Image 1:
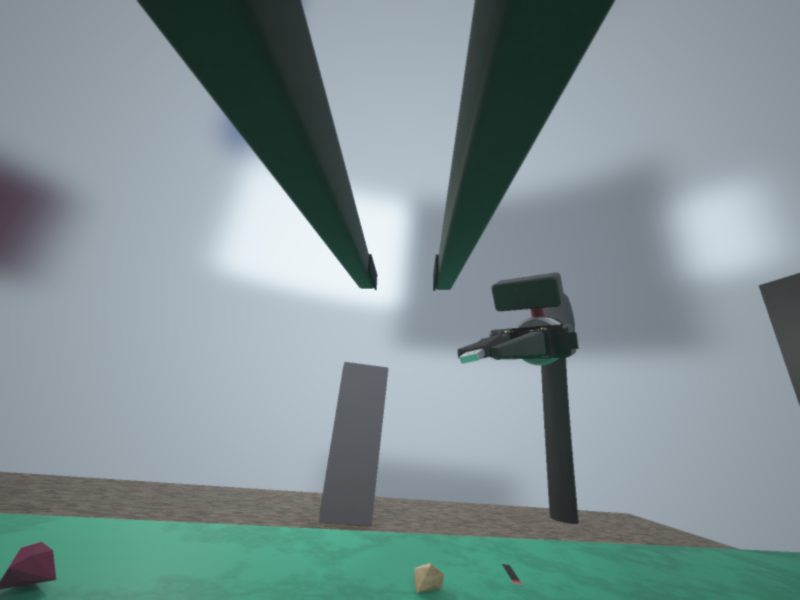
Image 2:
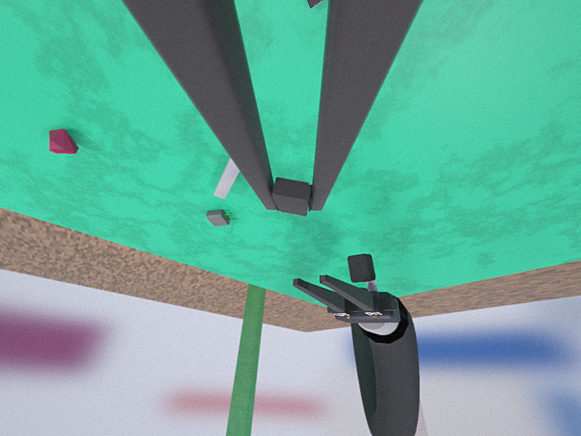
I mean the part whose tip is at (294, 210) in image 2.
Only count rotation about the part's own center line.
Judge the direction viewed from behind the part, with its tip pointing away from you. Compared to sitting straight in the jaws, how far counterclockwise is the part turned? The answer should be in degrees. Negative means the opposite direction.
-10
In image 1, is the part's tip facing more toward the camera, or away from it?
toward
